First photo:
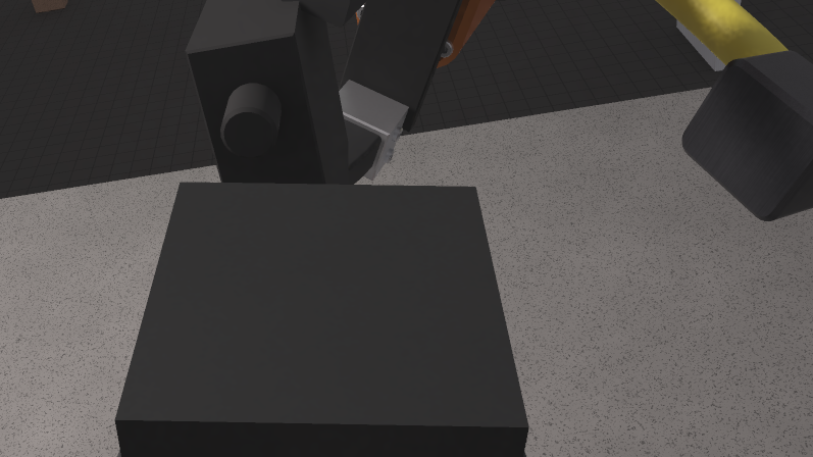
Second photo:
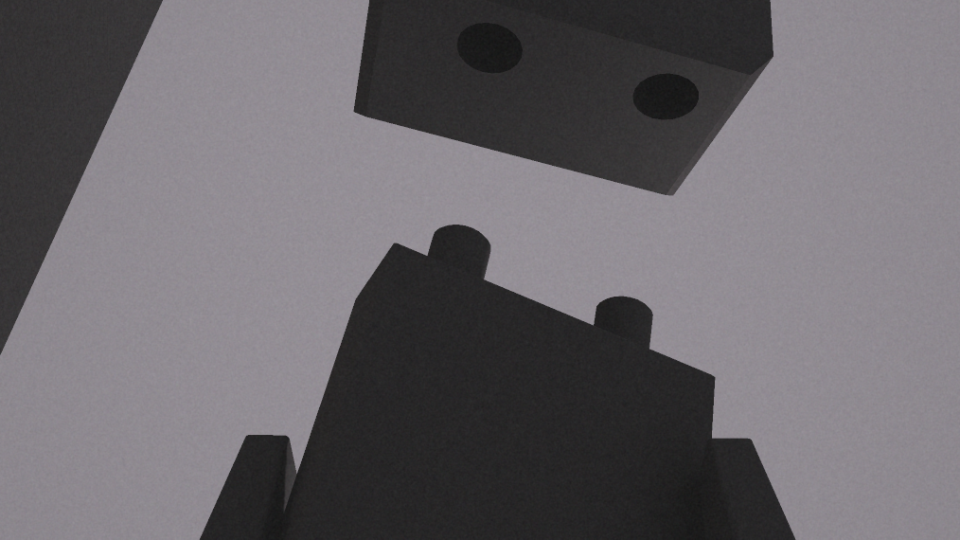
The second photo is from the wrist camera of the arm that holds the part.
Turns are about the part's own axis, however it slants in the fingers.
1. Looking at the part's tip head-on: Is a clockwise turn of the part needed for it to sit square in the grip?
Yes

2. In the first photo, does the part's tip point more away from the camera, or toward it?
Toward

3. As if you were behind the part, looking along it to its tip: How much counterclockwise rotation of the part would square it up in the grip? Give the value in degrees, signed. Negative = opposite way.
25

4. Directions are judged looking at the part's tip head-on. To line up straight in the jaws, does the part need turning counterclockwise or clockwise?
Clockwise

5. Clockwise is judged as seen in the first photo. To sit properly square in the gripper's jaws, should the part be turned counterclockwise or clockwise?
Clockwise
